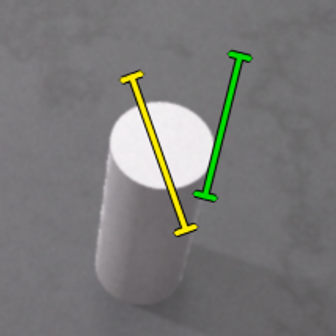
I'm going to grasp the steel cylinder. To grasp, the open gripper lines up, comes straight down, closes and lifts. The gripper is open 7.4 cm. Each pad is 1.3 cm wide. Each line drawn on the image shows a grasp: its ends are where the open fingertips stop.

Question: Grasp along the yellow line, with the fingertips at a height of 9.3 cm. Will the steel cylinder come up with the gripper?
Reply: Yes.
